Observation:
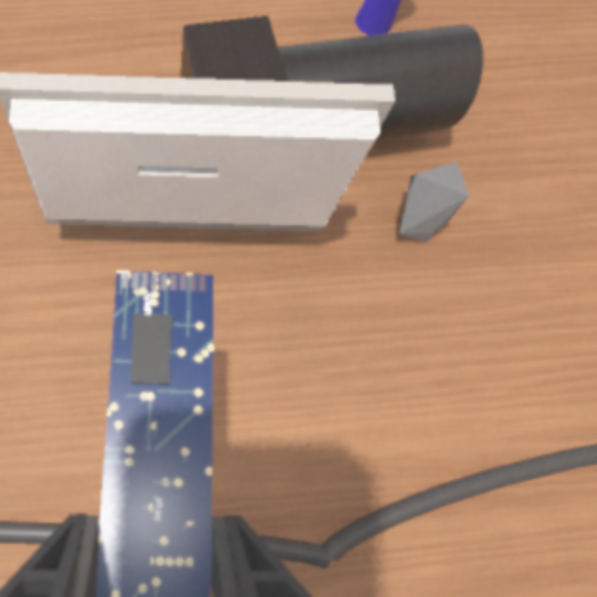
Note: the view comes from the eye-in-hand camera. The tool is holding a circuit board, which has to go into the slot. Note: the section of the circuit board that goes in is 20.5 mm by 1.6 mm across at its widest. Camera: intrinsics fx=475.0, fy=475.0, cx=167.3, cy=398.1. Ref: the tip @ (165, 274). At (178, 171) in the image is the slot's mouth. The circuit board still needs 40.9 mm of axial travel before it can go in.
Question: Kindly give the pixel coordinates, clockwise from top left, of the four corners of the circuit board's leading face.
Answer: (116, 270), (213, 274), (212, 277), (117, 274)
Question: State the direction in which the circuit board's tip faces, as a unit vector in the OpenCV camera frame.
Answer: [0.03, -0.97, 0.24]
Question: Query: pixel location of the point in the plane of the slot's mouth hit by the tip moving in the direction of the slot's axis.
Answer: (167, 114)
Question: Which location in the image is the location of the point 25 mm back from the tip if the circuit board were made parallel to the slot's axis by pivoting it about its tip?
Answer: (163, 388)
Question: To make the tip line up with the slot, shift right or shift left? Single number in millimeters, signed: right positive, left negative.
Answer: 3.0
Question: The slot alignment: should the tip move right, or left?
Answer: Right
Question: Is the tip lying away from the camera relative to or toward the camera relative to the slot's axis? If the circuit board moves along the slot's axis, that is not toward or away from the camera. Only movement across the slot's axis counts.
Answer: Toward
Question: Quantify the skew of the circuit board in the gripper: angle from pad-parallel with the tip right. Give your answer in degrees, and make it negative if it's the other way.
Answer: 1
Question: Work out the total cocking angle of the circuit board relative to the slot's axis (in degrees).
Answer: 1°
